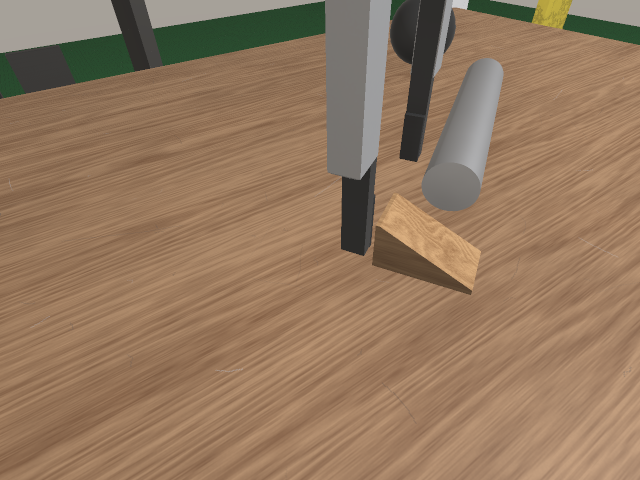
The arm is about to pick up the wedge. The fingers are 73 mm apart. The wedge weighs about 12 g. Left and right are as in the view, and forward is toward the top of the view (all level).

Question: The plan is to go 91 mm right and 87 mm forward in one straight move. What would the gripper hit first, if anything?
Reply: The solid steel rod
